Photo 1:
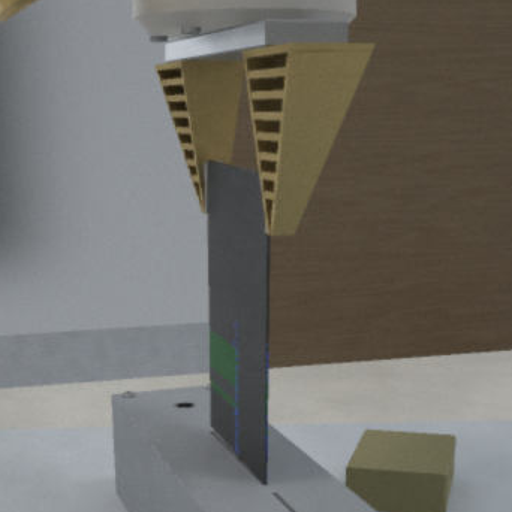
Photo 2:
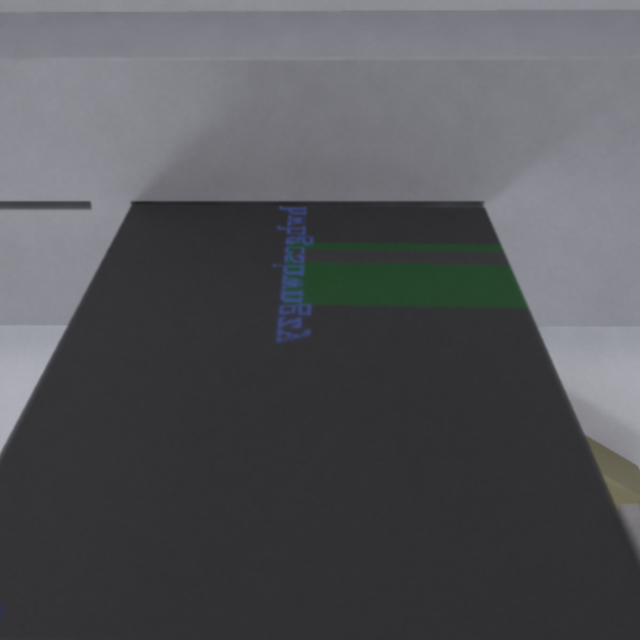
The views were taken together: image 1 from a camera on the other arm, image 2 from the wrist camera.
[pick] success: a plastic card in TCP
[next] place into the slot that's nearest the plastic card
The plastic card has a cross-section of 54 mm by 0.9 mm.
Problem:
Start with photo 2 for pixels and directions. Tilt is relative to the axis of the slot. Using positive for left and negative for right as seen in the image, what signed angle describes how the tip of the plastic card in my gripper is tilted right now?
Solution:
-2°
